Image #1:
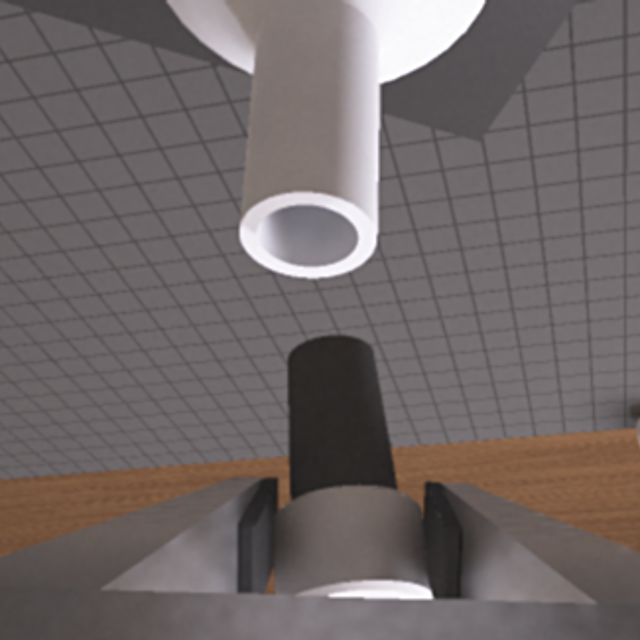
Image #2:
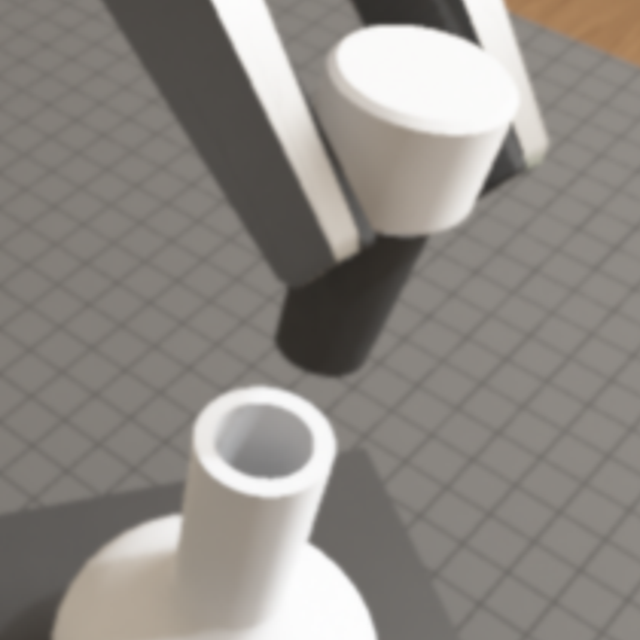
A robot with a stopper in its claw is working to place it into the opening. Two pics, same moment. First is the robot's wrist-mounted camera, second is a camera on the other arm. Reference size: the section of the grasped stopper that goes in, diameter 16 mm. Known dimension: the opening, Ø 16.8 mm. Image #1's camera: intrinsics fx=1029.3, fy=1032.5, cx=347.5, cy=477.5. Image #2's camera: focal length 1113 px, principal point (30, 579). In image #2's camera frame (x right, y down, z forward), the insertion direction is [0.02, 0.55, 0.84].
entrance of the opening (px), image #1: (308, 237)
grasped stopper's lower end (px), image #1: (330, 358)
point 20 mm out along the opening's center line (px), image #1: (302, 342)
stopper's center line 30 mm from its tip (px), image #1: (348, 535)
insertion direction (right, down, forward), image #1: [0.03, -0.91, 0.40]
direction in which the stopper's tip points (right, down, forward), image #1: [-0.09, -0.91, 0.40]
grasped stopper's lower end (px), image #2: (321, 344)
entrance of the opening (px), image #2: (263, 440)
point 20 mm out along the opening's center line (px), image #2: (284, 351)
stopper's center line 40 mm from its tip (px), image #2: (419, 85)
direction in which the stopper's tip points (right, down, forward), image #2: [-0.08, 0.60, 0.80]
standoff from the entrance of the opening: 21.2 mm
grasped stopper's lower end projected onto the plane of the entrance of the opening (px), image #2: (295, 439)
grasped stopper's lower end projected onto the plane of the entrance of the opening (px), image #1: (335, 247)
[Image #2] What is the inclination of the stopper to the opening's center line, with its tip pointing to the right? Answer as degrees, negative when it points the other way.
-4
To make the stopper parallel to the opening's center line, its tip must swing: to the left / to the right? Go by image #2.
right
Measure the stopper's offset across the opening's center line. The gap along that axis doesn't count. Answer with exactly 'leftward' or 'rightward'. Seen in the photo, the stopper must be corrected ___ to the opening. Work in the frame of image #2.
leftward
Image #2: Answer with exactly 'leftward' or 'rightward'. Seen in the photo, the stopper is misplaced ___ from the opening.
rightward
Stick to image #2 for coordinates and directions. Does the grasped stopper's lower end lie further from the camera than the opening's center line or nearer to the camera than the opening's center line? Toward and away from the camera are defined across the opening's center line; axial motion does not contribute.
further
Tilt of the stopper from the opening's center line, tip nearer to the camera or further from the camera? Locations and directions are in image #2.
nearer
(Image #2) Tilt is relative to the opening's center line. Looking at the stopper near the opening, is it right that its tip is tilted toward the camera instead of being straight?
Yes
